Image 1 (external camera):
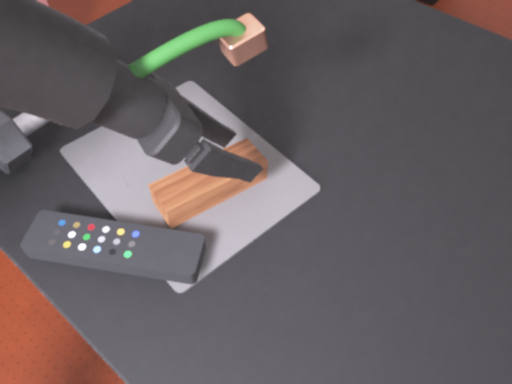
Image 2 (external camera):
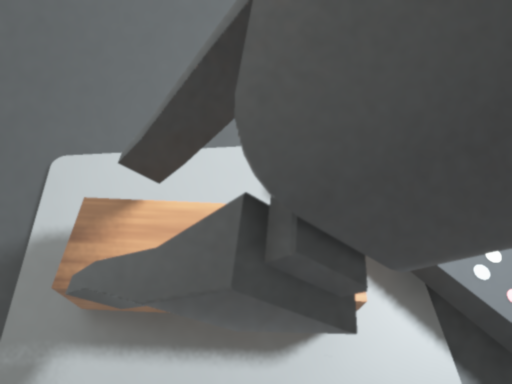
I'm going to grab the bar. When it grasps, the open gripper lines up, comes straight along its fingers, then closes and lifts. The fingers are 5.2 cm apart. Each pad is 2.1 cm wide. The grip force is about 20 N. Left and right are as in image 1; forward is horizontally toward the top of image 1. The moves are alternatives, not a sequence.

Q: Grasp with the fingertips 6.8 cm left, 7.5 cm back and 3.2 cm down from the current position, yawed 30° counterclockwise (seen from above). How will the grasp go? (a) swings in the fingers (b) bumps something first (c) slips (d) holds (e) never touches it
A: b

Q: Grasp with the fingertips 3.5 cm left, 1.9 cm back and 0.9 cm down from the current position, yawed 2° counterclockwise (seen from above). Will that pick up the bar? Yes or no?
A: Yes

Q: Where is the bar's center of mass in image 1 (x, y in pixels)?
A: (210, 181)

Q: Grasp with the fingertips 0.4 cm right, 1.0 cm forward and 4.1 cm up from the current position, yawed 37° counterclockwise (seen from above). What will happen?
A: The fingers miss it, and close on air.

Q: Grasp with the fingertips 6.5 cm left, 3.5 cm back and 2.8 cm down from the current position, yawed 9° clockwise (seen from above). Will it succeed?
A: No

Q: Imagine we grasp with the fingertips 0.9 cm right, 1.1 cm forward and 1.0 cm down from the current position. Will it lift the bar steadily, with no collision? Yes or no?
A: Yes

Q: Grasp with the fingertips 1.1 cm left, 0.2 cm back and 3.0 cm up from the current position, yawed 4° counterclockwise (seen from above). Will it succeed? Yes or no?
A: No

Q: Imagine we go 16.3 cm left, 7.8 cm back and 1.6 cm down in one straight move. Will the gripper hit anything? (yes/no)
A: yes

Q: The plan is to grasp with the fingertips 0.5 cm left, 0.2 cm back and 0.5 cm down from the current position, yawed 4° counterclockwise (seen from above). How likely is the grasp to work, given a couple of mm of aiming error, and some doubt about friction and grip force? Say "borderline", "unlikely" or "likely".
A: borderline
